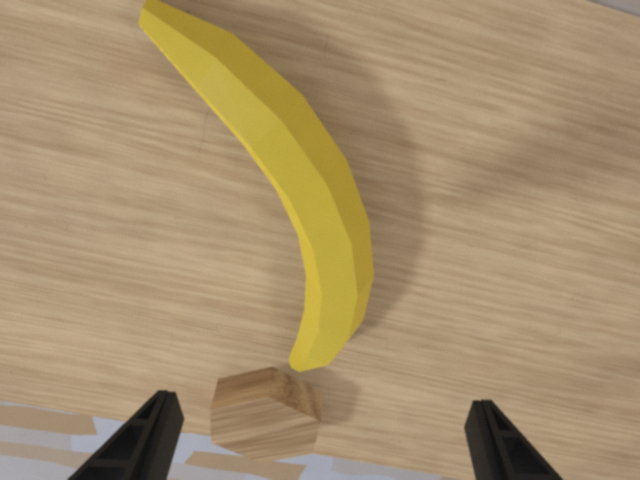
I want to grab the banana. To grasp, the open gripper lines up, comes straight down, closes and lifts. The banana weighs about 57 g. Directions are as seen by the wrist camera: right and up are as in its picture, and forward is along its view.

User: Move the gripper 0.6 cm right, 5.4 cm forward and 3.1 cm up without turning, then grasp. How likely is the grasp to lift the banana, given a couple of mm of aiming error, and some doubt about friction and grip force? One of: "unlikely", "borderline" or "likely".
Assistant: borderline

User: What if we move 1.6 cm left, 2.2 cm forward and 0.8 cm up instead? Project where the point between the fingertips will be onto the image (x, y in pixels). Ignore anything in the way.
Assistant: [272, 358]

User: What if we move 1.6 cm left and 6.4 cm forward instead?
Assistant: [283, 352]

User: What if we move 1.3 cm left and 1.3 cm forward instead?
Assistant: [280, 393]
